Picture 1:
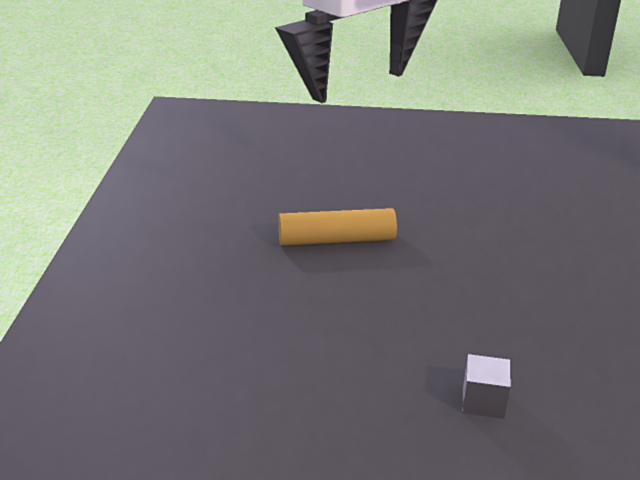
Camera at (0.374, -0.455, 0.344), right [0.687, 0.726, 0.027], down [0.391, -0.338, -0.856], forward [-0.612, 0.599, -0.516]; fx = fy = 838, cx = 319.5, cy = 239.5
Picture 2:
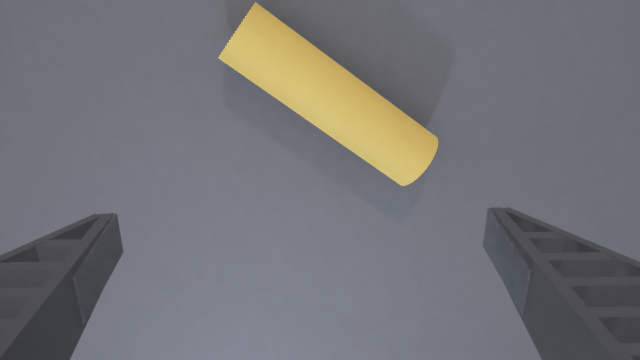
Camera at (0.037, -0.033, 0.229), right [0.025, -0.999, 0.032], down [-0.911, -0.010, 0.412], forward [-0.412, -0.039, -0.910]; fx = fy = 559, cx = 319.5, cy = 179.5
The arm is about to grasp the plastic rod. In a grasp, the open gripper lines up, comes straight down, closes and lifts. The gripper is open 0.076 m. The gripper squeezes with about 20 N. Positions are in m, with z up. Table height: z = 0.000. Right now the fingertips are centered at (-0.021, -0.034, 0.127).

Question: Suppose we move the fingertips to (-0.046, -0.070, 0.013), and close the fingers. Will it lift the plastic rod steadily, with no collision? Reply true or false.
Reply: false
